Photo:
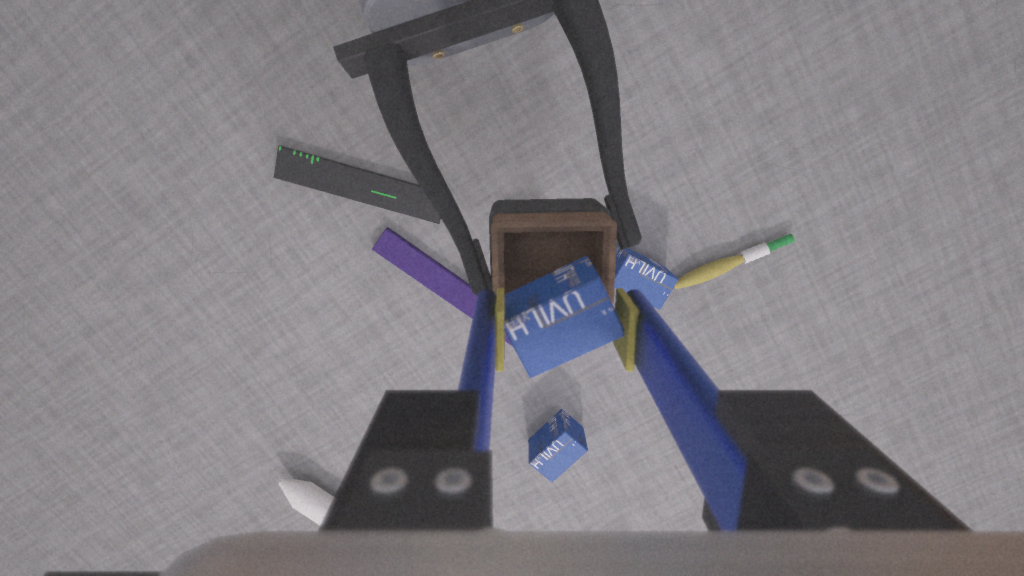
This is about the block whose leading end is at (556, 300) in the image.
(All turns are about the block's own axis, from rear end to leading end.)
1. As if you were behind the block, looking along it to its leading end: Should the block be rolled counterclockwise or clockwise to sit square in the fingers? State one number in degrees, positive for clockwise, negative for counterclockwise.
27

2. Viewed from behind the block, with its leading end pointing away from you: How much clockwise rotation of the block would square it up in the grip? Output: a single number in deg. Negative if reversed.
27

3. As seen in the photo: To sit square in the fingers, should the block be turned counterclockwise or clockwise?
Clockwise
